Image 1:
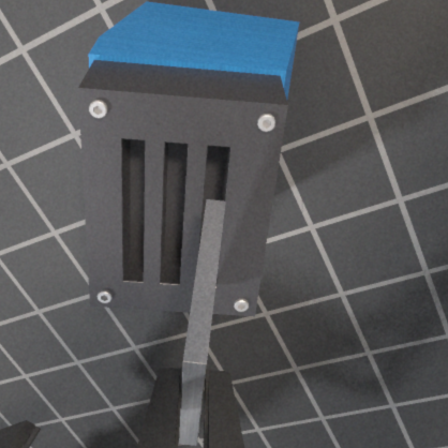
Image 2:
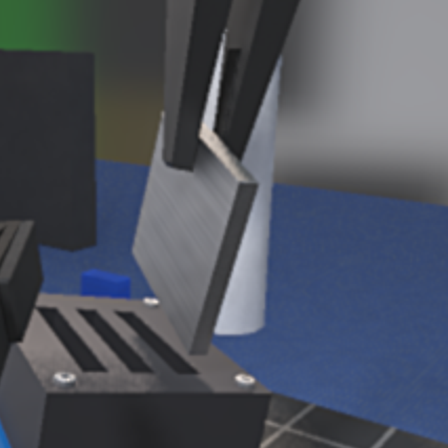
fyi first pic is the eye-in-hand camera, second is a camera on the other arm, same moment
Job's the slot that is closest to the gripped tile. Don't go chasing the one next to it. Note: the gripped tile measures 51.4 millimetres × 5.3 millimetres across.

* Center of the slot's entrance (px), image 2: (153, 339)
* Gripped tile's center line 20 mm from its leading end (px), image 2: (182, 238)
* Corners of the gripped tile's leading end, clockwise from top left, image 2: (131, 252), (147, 253), (206, 355), (188, 356)
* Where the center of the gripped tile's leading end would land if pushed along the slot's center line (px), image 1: (211, 232)
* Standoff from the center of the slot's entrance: 13.3 mm

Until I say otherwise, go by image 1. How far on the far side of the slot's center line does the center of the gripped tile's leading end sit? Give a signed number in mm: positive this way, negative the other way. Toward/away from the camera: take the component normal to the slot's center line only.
+4.1

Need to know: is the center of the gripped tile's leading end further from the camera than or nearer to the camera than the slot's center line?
Further

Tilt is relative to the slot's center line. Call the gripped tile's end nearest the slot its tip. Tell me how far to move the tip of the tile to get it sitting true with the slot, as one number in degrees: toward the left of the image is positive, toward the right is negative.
5°

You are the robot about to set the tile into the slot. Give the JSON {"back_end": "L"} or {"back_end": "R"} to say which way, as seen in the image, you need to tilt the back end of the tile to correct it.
{"back_end": "R"}
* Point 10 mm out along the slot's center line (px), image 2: (159, 306)
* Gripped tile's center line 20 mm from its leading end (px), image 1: (203, 311)
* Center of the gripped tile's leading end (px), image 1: (210, 256)
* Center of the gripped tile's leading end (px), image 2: (166, 299)
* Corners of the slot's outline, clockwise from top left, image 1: (207, 145), (230, 147), (216, 287), (196, 285)
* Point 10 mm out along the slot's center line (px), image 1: (212, 239)
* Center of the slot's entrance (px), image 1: (212, 222)

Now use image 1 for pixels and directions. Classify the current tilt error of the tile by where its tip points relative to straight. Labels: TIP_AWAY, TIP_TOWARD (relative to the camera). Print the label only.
TIP_TOWARD
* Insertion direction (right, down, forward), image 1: [-0.01, -0.57, 0.82]
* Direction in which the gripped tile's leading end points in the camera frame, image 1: [0.09, -0.78, 0.62]
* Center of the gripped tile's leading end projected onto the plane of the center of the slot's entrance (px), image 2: (157, 344)
